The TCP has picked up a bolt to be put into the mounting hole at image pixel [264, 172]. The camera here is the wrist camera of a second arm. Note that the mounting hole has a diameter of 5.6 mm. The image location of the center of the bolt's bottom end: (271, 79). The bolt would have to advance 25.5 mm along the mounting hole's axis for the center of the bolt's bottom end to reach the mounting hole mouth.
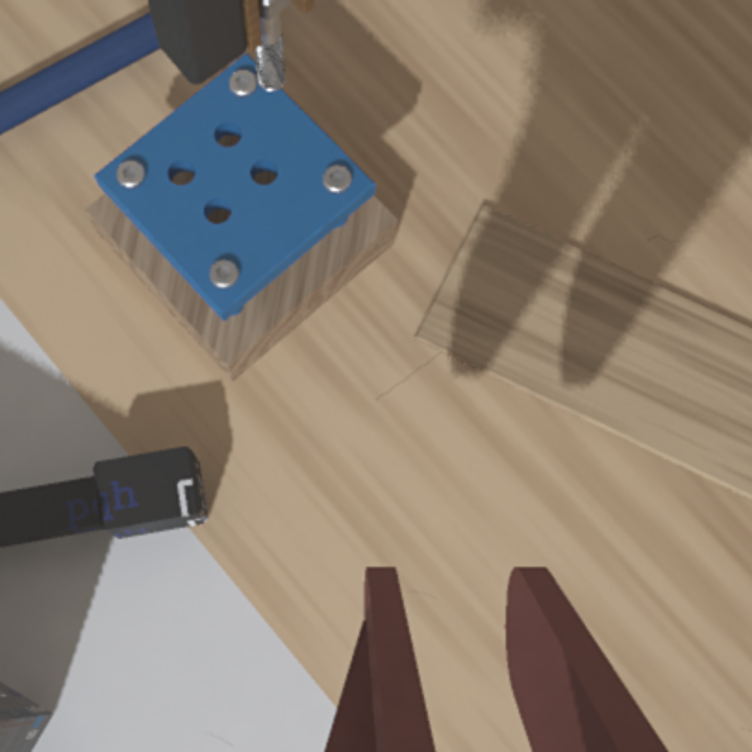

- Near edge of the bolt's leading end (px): (273, 91)
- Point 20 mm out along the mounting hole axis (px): (257, 121)
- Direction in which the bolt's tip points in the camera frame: [0.01, 0.21, 0.98]
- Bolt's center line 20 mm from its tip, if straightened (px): (265, 10)
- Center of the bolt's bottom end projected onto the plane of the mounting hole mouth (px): (278, 148)
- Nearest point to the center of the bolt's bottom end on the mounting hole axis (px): (255, 105)
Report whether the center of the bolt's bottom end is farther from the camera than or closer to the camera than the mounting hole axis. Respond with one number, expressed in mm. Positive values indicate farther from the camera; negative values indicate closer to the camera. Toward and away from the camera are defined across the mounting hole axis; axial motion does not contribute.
5
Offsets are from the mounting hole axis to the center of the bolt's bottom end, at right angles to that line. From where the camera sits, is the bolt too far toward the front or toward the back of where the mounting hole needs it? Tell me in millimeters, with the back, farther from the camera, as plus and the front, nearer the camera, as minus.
+5 mm
